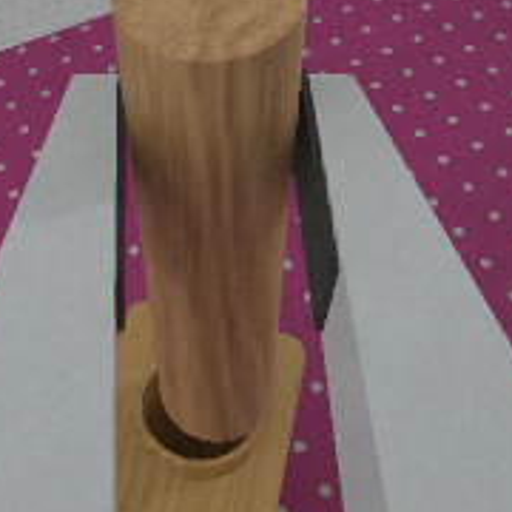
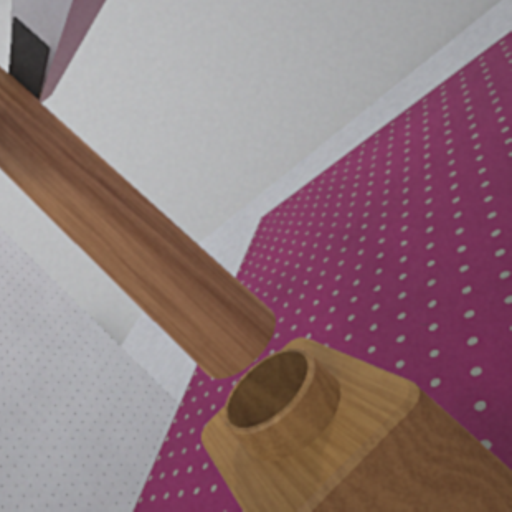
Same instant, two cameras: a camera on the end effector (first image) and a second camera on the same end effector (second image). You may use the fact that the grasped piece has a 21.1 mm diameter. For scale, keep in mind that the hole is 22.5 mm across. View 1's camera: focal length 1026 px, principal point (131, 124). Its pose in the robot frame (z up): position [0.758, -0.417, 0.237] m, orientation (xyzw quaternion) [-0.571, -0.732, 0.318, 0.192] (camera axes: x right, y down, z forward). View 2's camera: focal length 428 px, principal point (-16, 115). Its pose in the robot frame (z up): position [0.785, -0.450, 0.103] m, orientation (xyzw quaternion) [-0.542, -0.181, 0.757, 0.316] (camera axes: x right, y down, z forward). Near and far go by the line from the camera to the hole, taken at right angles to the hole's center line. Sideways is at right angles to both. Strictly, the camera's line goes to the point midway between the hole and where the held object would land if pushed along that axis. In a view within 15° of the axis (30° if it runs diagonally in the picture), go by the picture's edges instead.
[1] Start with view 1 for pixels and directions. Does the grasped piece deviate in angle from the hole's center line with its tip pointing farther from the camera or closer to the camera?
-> farther
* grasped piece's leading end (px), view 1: (216, 386)
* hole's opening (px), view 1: (198, 405)
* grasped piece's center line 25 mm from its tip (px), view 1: (215, 326)
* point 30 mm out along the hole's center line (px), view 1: (207, 324)
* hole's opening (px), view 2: (265, 387)
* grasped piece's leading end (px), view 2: (238, 341)
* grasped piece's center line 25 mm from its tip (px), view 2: (152, 260)
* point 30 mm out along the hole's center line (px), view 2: (160, 279)
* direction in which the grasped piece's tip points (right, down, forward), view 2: [0.70, 0.67, -0.26]
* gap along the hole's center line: 10 mm
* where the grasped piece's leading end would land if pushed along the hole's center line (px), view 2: (275, 379)
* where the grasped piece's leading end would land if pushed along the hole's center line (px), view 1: (213, 411)
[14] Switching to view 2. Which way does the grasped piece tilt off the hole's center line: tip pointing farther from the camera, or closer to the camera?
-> farther
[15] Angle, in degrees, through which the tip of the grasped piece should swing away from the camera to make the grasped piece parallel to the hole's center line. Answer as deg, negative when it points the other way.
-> -6
